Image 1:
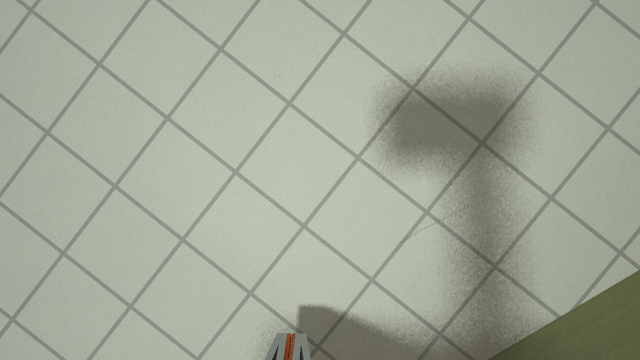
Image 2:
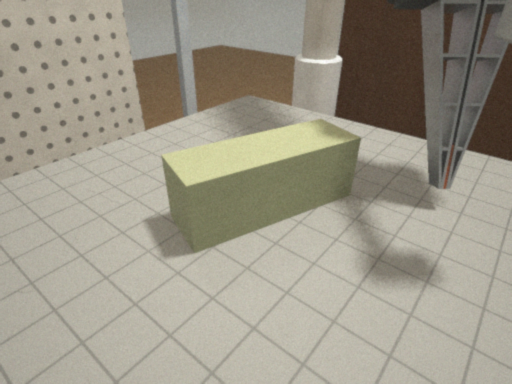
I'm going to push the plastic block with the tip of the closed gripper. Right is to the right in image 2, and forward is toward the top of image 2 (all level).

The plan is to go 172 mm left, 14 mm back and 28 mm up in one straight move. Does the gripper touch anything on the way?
Yes.
